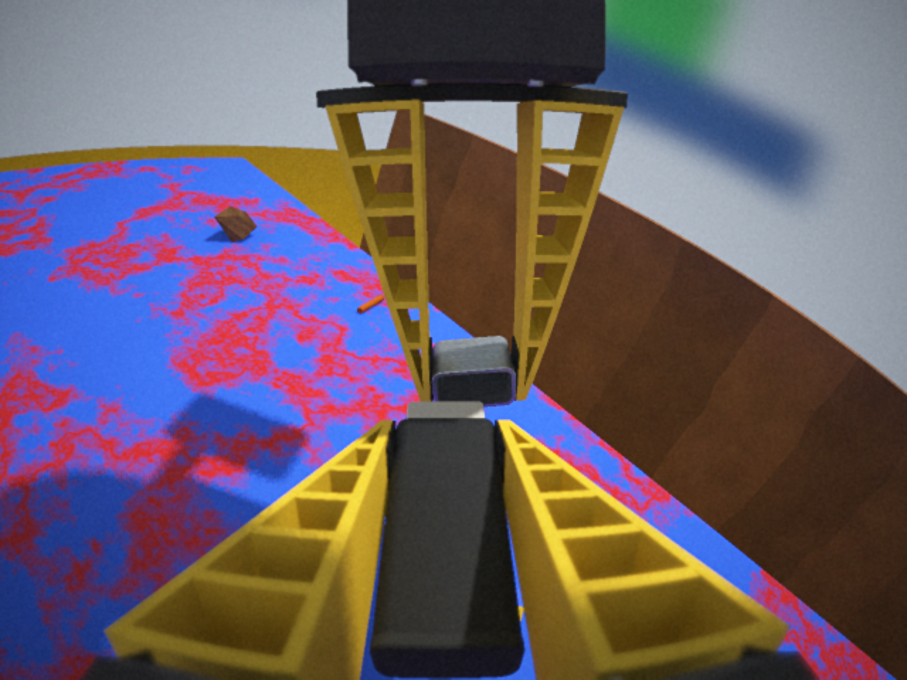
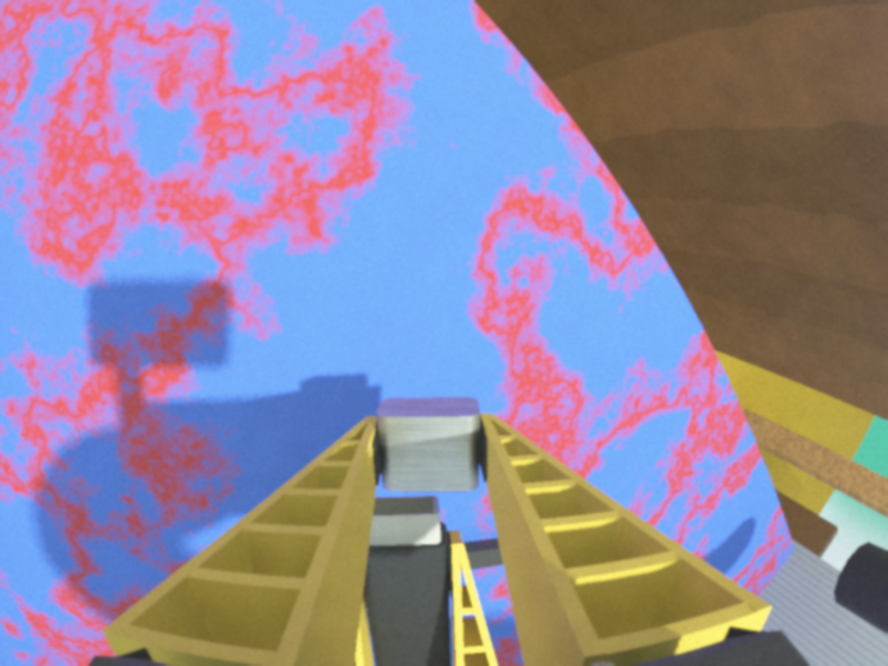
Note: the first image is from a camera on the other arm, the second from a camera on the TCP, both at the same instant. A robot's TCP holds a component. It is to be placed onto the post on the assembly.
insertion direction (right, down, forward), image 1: [0.02, 0.46, -0.89]
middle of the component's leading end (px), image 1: (474,389)
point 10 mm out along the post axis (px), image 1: (445,400)
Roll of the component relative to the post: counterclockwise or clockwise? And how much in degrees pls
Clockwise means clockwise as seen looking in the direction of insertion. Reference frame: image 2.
5° clockwise
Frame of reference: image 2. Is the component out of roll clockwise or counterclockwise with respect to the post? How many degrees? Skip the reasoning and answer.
5° clockwise
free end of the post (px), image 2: (400,505)
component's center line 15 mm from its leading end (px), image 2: (429,439)
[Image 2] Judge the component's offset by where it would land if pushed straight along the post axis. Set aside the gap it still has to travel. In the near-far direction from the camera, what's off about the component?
It's too near the camera.
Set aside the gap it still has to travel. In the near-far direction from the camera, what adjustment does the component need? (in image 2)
Move it farther from the camera.
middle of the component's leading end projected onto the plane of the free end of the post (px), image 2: (432,509)
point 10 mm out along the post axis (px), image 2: (398,481)
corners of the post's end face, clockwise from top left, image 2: (363,497), (438,495), (439,514), (360,516)
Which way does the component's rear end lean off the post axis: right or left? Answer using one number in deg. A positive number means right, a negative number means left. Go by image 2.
0
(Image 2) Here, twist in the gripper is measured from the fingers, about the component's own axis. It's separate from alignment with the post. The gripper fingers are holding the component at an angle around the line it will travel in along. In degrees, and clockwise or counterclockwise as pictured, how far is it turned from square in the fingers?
4 degrees, clockwise
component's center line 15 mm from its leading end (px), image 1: (472,369)
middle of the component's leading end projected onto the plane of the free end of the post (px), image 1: (476,408)
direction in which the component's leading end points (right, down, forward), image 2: [0.02, 0.98, 0.21]
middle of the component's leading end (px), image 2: (431,478)
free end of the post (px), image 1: (445,416)
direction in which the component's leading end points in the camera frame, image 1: [0.02, 0.46, -0.89]
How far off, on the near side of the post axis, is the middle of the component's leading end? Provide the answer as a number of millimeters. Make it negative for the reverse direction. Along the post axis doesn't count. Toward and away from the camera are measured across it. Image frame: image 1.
3
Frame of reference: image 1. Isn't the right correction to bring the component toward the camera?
No
